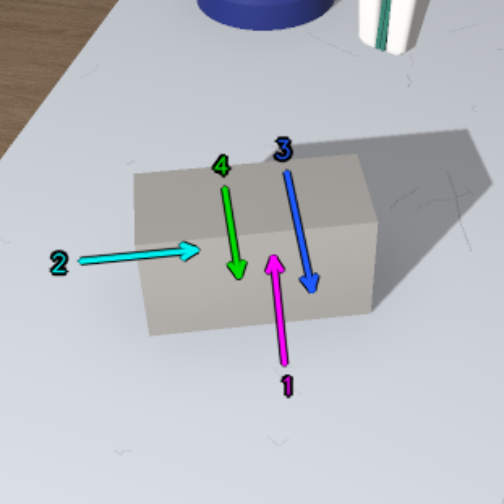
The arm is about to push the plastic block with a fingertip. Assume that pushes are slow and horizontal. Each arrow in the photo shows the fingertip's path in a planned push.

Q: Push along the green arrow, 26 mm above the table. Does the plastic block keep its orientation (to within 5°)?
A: No.
